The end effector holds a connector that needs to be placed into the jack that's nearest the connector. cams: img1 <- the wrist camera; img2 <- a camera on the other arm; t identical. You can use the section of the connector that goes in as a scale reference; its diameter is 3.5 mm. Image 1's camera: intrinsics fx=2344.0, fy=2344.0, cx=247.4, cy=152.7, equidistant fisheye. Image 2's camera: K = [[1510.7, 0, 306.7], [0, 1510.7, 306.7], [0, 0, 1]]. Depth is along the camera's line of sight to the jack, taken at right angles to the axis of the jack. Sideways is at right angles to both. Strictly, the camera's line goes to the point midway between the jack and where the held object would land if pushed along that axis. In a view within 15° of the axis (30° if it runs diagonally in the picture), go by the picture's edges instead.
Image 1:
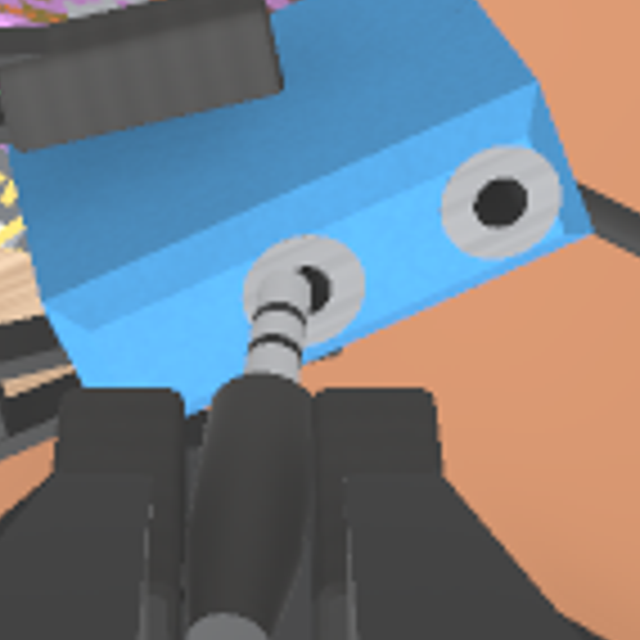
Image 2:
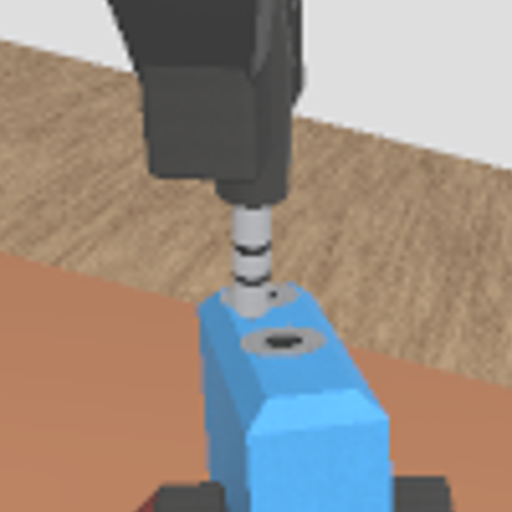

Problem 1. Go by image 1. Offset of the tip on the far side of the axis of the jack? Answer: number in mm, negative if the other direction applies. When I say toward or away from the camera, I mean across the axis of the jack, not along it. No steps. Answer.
-3.1
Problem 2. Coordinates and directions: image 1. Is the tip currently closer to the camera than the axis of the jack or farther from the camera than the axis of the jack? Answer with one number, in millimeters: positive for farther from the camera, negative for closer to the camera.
-3.1
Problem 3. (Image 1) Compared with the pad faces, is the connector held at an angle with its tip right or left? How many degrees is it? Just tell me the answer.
6° right
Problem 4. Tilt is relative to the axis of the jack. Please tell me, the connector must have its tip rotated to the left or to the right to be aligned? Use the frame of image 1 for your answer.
To the left.
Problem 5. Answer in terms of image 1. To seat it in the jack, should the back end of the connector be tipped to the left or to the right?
right
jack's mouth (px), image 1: (304, 291)
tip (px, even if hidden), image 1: (285, 286)
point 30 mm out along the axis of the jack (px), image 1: (411, 532)
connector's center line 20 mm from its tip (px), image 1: (254, 479)
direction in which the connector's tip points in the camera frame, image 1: [0.10, -0.52, 0.85]
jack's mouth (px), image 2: (282, 341)
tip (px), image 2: (251, 311)
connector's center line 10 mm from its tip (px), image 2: (252, 225)
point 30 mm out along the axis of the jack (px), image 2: (268, 36)
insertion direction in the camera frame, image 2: [0.04, 0.95, 0.32]
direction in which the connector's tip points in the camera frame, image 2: [-0.03, 0.80, 0.59]
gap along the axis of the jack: 3.8 mm
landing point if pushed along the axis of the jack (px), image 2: (253, 347)
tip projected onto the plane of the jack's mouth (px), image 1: (274, 261)
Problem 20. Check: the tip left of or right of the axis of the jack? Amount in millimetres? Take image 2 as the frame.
2.9 mm left
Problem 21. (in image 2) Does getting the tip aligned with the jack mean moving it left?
no
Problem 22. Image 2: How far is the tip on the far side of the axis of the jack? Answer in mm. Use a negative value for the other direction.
-1.4
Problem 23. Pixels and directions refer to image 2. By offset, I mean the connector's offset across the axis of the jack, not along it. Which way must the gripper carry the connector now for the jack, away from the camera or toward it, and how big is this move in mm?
Away from the camera, 1.4 mm.
